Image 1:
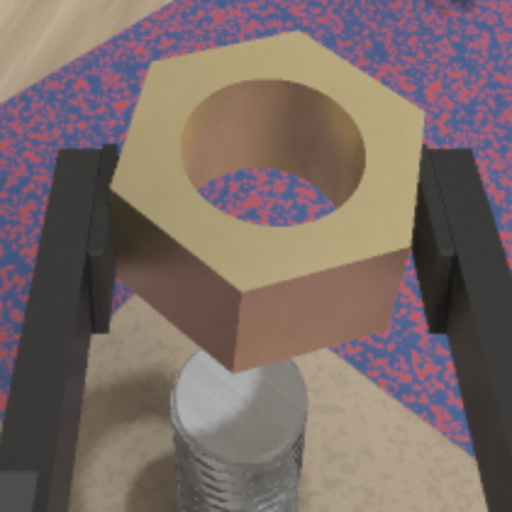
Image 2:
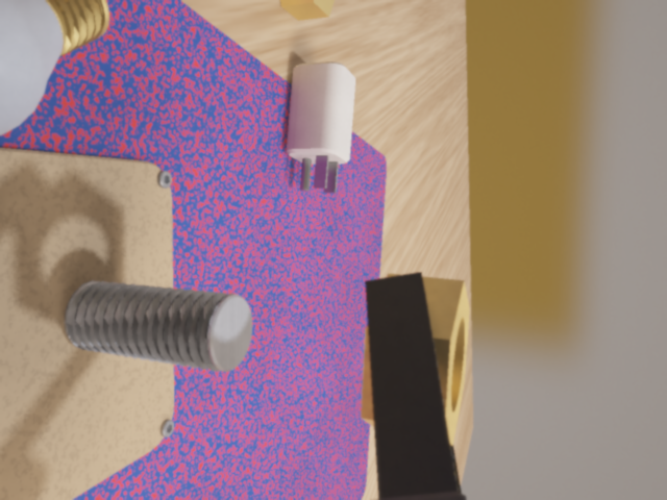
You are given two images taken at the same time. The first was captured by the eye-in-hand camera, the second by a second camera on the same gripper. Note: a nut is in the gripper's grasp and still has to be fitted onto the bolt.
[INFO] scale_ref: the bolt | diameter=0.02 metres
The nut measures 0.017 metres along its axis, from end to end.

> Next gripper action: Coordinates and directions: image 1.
Swing the nut's back end 3° to the left, pivoting on its leading end. Move the nut 2.1 mm to the left and 1.1 mm nearer to the camera. Then guide it straight on.
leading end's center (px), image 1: (262, 236)
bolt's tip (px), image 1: (240, 395)
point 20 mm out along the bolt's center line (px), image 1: (241, 322)
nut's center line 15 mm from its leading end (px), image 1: (271, 159)
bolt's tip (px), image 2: (234, 333)
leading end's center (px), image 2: (382, 353)
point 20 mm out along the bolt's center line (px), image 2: (306, 342)
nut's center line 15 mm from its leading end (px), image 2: (449, 362)
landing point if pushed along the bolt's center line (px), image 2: (238, 334)
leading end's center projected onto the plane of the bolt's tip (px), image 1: (255, 388)
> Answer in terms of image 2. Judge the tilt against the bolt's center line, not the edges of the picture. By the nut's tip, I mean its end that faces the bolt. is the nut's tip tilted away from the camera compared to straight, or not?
no
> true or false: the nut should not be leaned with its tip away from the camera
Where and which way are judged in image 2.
false
